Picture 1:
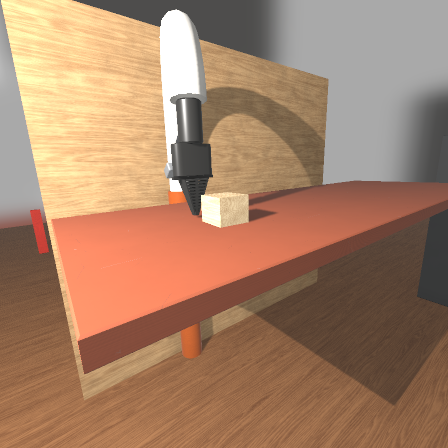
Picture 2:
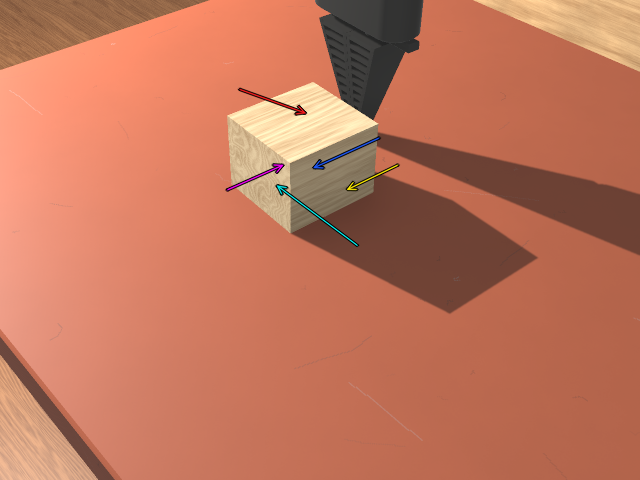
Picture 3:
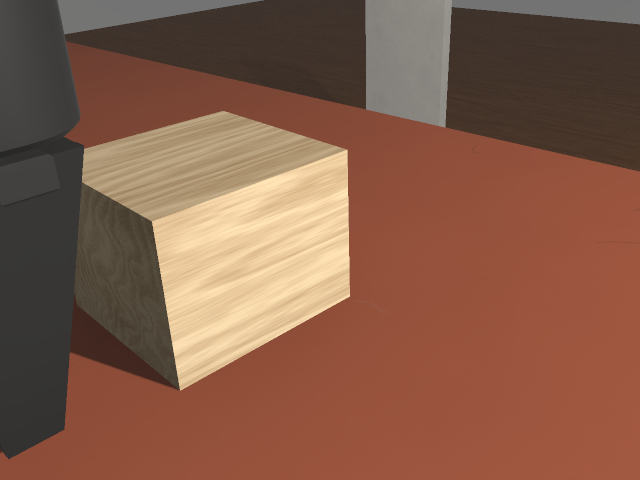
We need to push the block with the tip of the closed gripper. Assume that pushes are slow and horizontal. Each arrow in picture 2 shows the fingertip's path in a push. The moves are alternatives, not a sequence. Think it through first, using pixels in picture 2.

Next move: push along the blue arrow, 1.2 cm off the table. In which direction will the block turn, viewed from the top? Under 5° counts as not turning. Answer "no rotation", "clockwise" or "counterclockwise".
Center of mass: (302, 155)
Path: (378, 138) to (314, 167)
The line of the push goes through the center of mass.
That leaves almost no lever to turn it.
Answer: no rotation

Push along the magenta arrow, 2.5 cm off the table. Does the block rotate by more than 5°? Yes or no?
Center of mass: (302, 155)
Path: (227, 189) to (282, 165)
The line of the push goes through the center of mass.
That leaves almost no lever to turn it.
Answer: No
